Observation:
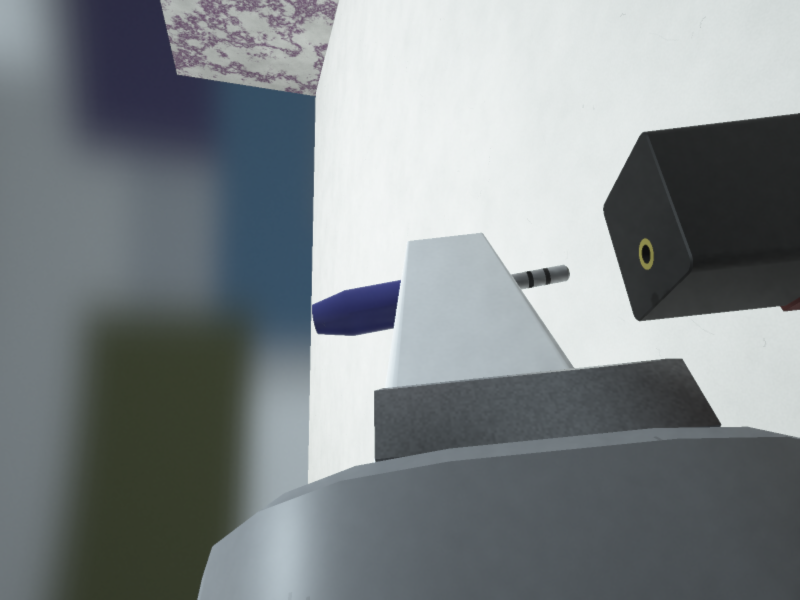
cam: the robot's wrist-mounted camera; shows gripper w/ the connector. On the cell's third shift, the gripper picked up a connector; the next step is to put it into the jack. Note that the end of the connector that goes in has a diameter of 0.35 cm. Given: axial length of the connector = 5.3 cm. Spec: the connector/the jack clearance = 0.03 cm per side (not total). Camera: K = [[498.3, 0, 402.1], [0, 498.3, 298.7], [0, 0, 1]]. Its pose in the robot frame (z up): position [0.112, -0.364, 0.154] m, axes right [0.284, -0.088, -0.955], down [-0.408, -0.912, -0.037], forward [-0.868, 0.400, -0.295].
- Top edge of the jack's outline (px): (645, 244)
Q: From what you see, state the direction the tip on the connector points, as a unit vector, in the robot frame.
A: [0.34, 0.09, -0.94]
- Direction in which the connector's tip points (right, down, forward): [0.98, -0.18, 0.02]
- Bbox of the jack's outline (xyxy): [641, 244, 650, 263]
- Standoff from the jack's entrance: 17.3 mm
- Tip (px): (567, 272)
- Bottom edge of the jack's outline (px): (647, 263)
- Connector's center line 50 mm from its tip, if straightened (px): (328, 299)
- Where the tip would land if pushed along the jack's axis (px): (651, 263)
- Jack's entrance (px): (646, 254)
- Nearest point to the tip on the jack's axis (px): (563, 263)
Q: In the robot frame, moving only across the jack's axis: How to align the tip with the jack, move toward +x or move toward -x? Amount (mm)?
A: -x, 1.0 mm
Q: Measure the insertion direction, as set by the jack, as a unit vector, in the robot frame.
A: [0.35, 0.00, -0.93]
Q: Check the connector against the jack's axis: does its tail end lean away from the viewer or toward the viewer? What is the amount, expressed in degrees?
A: Toward, 3.1 degrees
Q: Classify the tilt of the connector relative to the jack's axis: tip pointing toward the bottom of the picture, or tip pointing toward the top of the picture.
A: Up
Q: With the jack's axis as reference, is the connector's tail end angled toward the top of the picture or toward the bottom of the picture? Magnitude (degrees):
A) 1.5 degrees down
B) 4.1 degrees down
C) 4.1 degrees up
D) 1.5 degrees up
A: B
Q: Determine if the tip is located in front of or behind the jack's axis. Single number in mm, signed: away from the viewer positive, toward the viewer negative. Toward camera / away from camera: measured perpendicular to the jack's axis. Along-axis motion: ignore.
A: -2.1
